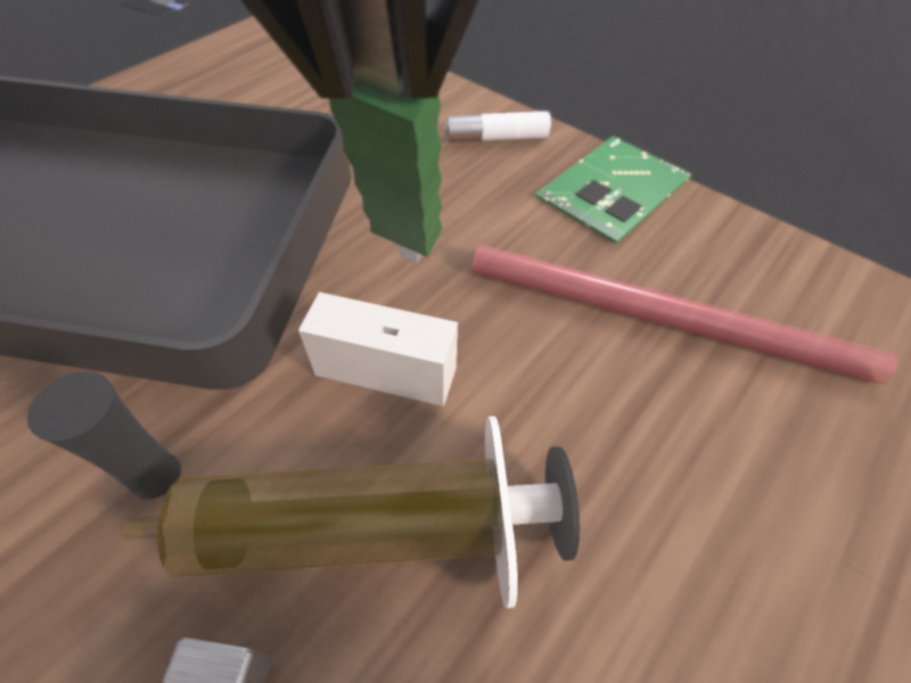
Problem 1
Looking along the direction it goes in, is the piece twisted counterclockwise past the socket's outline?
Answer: No.
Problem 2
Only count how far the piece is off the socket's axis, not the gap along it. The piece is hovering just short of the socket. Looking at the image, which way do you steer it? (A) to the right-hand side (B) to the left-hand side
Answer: B
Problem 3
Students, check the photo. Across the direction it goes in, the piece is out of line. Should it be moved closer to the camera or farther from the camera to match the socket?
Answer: Closer
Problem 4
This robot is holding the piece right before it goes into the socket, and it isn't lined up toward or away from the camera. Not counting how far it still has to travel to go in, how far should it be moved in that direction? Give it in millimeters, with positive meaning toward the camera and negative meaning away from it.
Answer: +1 mm
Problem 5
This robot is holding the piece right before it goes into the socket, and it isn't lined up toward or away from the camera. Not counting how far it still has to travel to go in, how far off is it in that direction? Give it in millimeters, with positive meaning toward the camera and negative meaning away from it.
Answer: -1 mm
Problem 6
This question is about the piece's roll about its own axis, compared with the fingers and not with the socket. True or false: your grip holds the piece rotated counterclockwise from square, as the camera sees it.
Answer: False
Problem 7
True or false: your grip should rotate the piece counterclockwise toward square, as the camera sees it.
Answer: True
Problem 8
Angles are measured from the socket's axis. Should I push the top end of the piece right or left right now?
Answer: Right
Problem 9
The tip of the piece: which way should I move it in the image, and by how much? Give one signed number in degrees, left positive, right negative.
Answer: 3°
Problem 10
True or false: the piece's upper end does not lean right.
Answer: true
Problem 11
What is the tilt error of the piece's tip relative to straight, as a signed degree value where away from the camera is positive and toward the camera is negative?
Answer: +23°
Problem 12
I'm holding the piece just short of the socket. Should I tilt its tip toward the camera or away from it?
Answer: Toward the camera.
